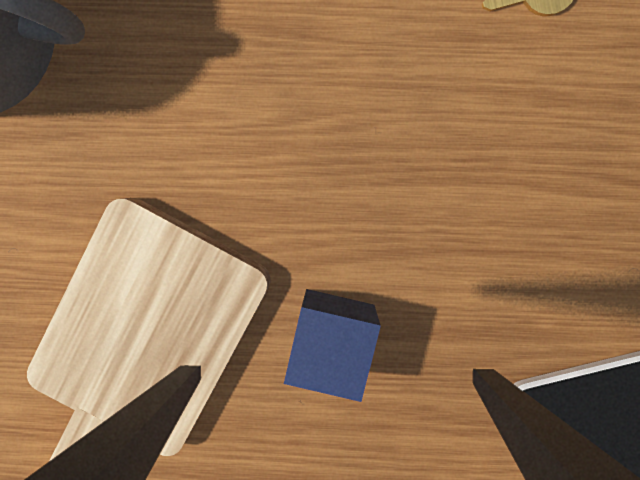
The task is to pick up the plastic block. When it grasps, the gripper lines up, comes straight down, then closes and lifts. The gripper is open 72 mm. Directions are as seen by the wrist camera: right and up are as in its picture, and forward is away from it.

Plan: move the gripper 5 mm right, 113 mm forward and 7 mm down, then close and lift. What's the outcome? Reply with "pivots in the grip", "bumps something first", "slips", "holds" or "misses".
holds
